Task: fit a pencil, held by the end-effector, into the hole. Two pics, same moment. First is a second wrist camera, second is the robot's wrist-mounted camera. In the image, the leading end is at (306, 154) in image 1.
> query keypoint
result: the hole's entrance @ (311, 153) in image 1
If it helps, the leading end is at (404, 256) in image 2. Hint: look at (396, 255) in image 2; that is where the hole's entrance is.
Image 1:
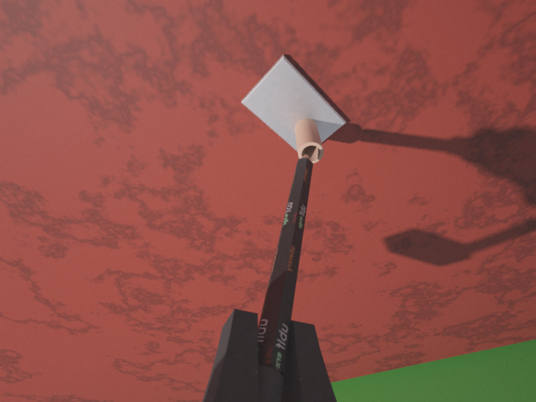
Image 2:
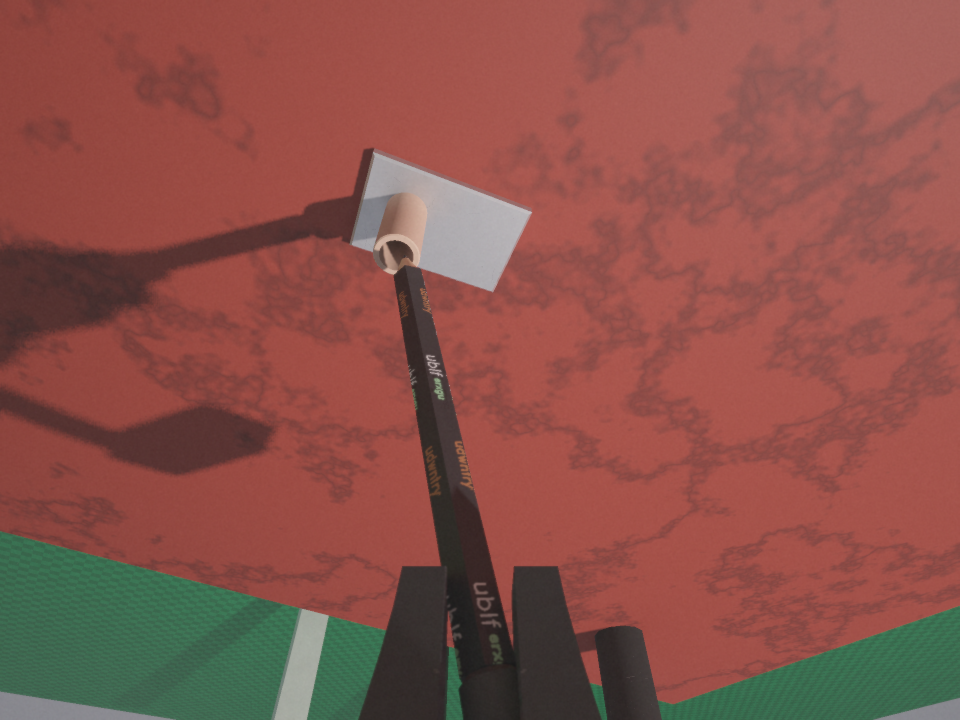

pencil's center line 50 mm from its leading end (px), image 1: (297, 203)
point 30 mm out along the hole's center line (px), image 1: (317, 184)
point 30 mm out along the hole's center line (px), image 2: (383, 309)
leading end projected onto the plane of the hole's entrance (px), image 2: (404, 254)
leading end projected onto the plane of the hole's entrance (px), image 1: (306, 152)
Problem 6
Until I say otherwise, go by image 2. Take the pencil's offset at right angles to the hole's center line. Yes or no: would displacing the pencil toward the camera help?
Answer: No
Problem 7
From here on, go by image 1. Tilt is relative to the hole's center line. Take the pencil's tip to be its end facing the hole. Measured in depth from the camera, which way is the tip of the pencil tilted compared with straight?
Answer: Away from the camera
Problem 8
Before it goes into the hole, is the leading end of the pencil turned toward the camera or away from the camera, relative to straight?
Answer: away
